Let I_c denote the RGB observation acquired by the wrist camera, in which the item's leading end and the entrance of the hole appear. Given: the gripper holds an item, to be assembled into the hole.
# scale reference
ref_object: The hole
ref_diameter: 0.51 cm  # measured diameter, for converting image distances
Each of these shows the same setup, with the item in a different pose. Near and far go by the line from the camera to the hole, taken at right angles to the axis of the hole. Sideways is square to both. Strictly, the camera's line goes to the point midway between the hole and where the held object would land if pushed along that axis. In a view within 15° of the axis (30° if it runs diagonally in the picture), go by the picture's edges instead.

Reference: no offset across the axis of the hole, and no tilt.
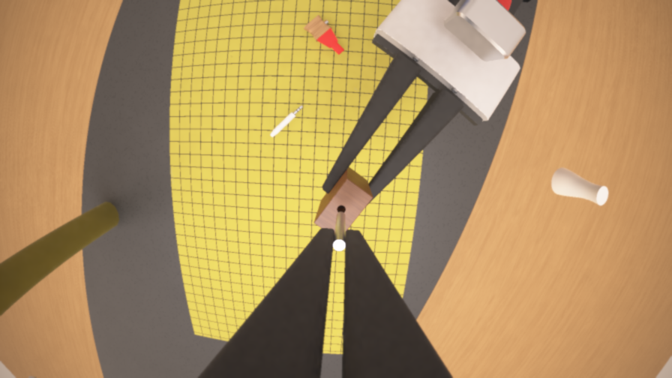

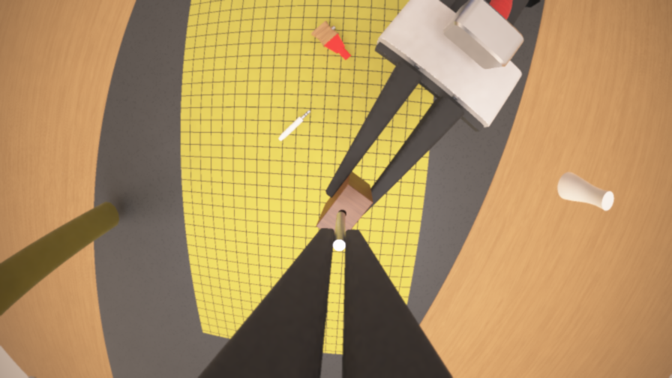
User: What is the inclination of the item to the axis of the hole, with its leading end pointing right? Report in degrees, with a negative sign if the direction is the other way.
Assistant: -2
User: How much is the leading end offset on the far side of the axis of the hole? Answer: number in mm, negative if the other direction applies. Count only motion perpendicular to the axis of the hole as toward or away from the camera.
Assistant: -4
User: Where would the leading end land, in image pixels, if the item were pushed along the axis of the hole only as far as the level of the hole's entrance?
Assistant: [342, 206]
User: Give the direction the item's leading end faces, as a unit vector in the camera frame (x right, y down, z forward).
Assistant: [0.02, -0.20, 0.98]

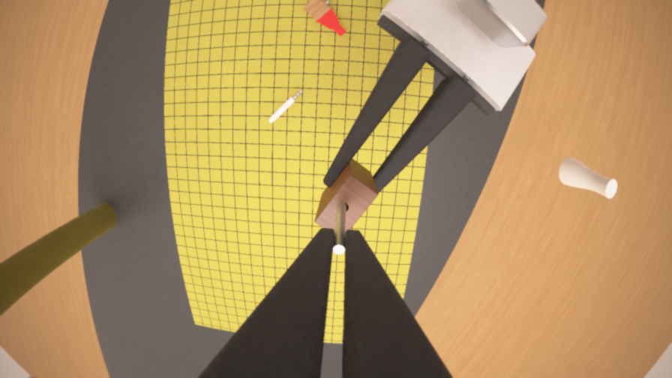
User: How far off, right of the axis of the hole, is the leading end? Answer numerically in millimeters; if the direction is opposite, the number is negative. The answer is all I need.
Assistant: -1
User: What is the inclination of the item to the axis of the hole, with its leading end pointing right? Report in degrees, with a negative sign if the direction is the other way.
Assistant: 0
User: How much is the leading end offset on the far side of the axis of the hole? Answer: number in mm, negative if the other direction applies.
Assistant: -1
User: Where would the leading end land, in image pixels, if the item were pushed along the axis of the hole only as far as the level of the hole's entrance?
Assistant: [341, 206]
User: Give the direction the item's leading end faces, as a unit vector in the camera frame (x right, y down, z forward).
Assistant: [0.03, -0.39, 0.92]

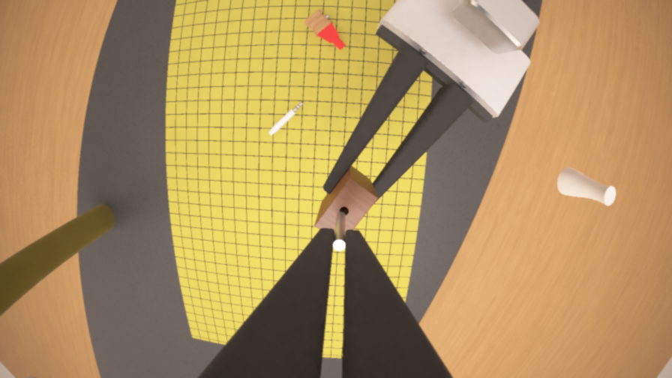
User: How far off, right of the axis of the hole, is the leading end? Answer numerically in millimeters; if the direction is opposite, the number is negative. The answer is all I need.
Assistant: -2
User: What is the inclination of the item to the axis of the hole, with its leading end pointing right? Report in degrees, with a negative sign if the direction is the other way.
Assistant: 0
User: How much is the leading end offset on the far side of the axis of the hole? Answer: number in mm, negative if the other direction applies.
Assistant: +3
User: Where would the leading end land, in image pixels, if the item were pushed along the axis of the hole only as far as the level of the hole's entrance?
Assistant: [340, 216]
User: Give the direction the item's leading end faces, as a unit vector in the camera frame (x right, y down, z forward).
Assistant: [0.02, -0.20, 0.98]

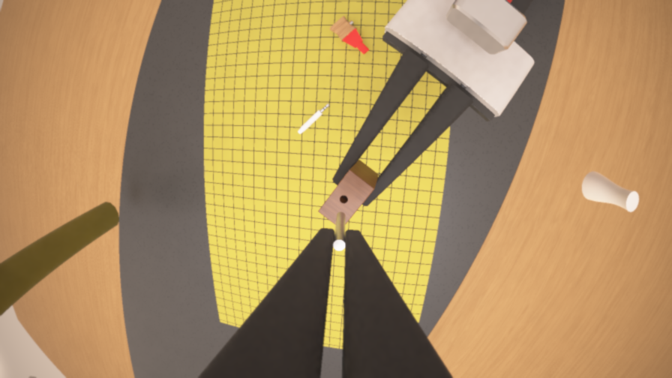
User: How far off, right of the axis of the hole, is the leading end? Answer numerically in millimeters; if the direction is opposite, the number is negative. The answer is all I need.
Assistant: +4
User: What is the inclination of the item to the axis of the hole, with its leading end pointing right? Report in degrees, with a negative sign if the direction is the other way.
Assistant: -8
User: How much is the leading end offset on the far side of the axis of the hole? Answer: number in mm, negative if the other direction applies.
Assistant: +3
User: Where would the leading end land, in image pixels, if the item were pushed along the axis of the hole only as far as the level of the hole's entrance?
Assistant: [346, 206]
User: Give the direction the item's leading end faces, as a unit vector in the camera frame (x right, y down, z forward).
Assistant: [0.02, -0.20, 0.98]

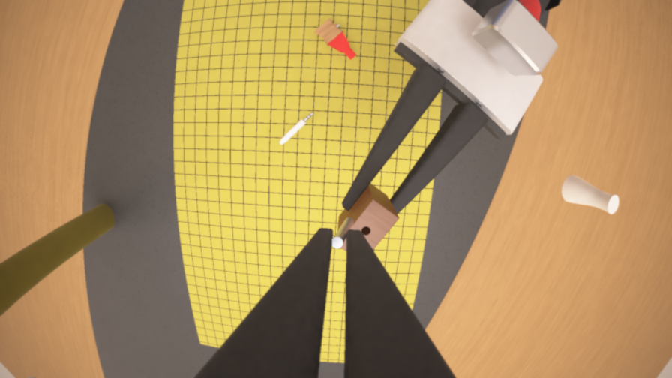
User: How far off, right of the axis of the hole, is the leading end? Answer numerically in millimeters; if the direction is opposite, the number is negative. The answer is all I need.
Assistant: -9
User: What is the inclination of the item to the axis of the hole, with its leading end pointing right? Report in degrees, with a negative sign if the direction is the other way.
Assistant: +7
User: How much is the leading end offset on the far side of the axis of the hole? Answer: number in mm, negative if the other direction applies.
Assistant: -7
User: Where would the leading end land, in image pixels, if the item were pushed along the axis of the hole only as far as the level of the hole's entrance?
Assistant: [349, 221]
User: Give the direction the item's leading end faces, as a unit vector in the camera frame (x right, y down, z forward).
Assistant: [0.16, -0.09, 0.98]

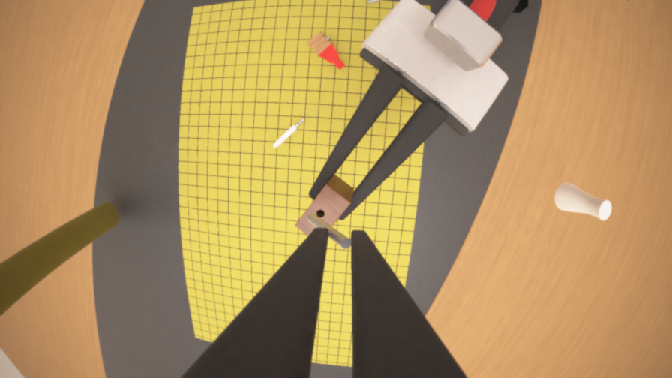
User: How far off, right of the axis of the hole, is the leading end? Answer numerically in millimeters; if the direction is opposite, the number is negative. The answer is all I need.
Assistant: -1
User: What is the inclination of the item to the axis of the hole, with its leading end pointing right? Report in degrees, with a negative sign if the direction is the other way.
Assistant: -32
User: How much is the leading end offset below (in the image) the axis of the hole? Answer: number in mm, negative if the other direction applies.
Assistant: -3
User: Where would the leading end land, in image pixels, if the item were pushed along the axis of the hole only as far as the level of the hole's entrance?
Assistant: [318, 208]
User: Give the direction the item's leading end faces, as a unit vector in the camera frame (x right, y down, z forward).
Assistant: [-0.46, -0.17, 0.87]

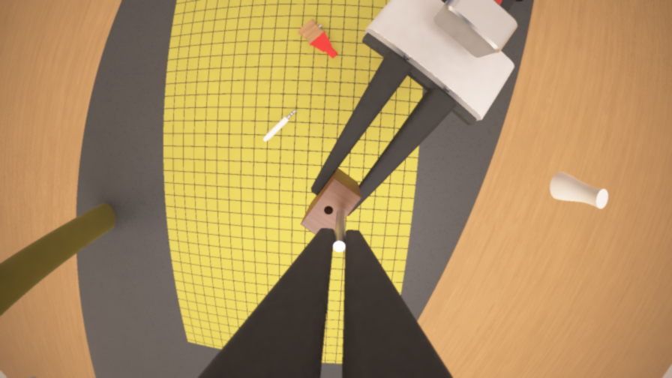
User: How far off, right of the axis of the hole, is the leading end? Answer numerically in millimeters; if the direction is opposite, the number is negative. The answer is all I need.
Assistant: +7
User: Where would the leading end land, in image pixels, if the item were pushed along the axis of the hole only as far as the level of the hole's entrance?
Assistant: [341, 210]
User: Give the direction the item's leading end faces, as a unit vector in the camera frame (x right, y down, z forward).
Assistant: [0.02, -0.25, 0.97]
